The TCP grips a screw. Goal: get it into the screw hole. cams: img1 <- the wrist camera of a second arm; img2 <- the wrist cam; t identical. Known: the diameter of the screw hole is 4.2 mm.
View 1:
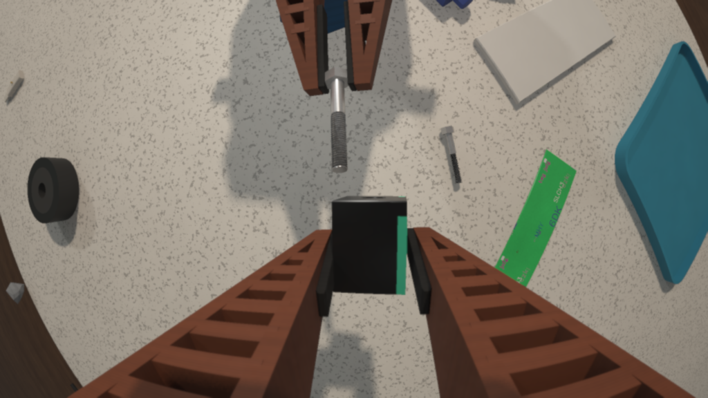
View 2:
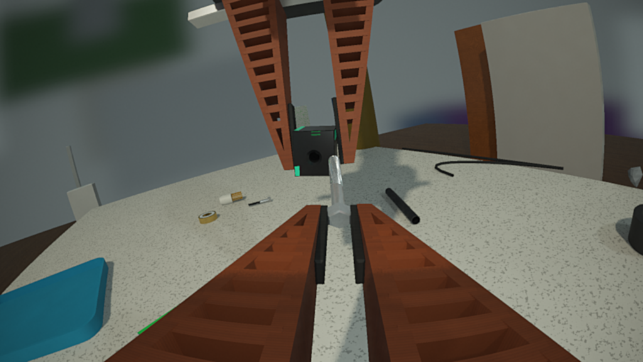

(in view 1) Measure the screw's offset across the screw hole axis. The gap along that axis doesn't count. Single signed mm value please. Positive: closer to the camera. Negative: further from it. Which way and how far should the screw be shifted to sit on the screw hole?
0.7
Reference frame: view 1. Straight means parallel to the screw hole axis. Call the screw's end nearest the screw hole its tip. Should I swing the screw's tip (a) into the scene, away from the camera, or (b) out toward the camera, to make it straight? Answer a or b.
a
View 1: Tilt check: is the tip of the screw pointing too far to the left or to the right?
right
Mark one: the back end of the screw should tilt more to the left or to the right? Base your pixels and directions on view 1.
right
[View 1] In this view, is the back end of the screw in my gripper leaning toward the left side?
Yes
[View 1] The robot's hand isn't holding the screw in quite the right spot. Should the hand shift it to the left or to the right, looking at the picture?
It should shift it to the right.
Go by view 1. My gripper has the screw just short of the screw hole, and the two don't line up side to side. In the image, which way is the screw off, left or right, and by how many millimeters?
Left, 8.0 mm
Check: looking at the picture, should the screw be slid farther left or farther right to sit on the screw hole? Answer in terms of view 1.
Farther right
